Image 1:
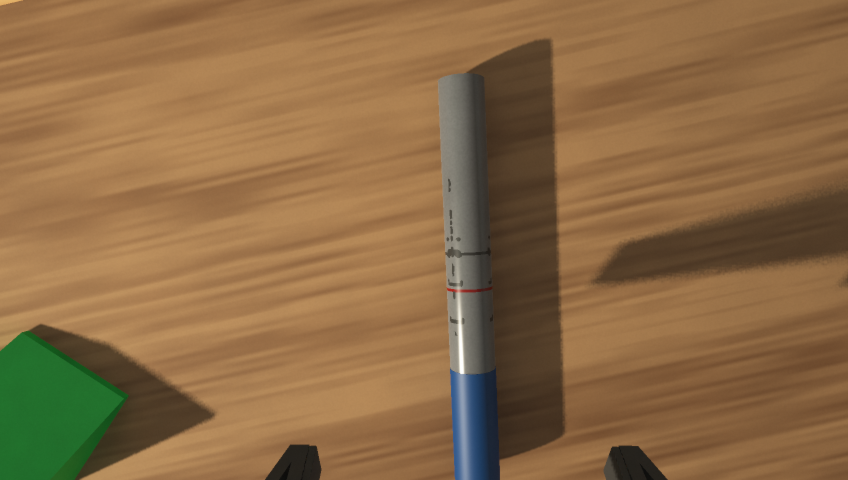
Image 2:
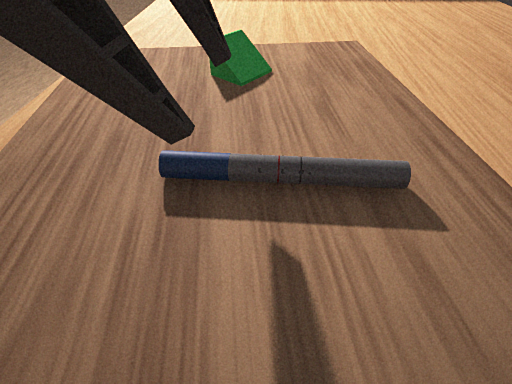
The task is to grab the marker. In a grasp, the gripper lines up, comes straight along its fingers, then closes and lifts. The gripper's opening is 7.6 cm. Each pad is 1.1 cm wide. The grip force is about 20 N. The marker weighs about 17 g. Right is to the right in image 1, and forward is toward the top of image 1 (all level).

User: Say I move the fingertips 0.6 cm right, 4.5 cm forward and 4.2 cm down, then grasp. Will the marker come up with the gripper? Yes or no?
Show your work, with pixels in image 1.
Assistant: Open fingertips: (363, 270) and (581, 270)
Their height above the table: 0.9 cm
Way in: clear.
The fingers overlap it by 1.1 cm from their tips.
Width at the pads: 1.5 cm
Once gripped, the pads press on it head-on.
Weight: about 17 g
Center of mass: (469, 283)
The pads can hold that.
Answer: Yes
